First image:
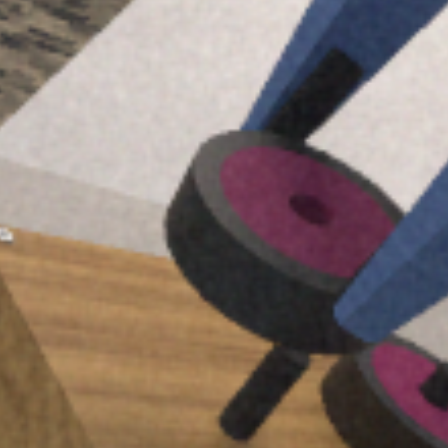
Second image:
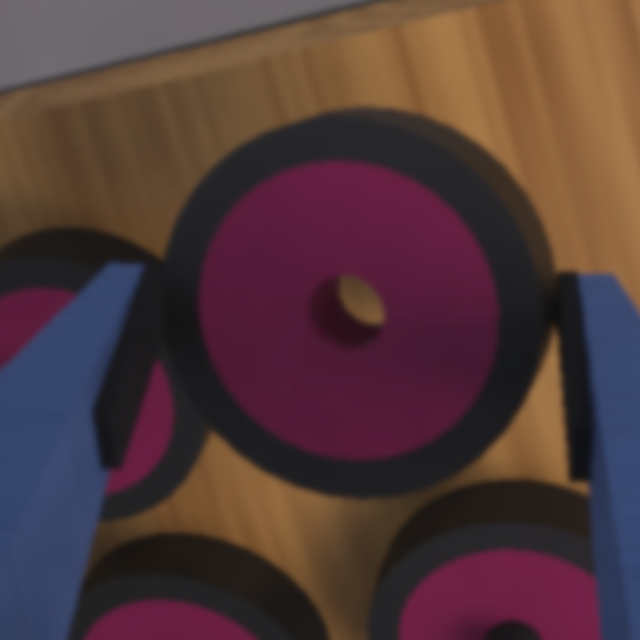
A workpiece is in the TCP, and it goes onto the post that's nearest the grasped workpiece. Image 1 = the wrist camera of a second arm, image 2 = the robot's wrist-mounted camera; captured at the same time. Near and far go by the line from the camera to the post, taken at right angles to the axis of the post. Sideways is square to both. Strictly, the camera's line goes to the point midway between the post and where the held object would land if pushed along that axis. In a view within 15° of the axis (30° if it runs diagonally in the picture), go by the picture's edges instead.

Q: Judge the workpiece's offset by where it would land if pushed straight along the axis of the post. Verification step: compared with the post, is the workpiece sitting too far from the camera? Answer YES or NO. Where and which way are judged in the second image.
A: NO

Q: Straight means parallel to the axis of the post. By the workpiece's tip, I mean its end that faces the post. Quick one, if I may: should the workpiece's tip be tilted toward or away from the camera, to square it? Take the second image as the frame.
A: Toward

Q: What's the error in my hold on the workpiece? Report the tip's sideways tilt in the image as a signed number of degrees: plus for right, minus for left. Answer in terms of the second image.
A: 8°

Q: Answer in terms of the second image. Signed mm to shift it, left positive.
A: -7 mm

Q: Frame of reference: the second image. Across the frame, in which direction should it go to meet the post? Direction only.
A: right
